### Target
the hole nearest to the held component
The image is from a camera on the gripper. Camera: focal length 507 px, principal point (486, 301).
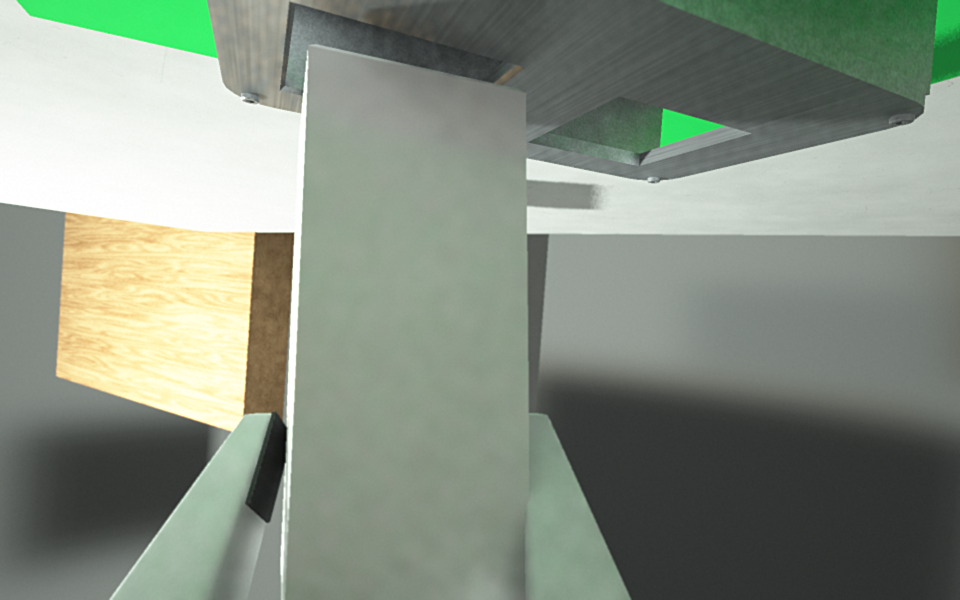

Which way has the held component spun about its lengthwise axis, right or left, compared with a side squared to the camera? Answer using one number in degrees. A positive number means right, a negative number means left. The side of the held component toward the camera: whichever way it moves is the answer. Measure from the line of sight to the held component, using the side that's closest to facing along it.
12
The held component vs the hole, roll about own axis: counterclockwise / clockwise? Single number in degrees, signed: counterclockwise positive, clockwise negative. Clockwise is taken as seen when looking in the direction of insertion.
2
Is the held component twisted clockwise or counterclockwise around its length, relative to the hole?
counterclockwise
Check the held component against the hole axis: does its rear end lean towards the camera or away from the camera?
towards
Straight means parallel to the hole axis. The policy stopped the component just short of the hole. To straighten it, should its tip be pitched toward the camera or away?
Its tip should be pitched toward the camera.
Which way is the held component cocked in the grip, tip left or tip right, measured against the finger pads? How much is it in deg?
0°
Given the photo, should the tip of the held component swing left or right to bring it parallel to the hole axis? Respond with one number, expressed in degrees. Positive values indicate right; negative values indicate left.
3
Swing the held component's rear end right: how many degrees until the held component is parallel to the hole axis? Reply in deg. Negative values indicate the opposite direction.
-3
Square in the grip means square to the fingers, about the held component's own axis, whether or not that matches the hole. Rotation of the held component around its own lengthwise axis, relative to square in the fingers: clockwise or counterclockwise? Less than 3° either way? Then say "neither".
clockwise
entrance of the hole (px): (390, 80)
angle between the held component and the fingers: 33°
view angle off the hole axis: 69°
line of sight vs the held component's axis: 64°
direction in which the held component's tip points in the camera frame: [0.00, -0.99, 0.11]
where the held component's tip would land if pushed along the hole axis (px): (403, 83)
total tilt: 8°
